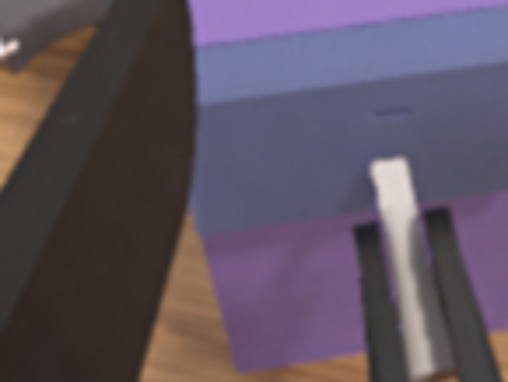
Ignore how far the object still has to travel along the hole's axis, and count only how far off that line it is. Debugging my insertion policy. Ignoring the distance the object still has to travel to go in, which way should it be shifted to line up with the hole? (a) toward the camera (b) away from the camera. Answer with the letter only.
a

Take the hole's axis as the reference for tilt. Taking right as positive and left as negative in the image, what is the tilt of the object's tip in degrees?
-2.2°

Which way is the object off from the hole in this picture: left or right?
left

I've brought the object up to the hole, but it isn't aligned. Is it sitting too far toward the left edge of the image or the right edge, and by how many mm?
The left edge, 2 mm

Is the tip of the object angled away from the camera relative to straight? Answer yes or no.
no

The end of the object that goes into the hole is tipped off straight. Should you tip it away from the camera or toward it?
away

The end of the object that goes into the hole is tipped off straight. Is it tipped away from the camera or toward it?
toward
